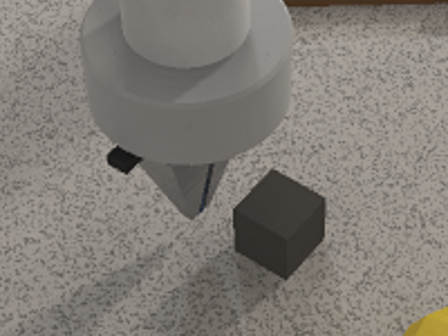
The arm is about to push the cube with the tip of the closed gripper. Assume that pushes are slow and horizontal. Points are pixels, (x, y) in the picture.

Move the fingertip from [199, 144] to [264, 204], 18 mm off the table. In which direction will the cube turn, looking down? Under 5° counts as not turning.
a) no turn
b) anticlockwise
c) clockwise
a
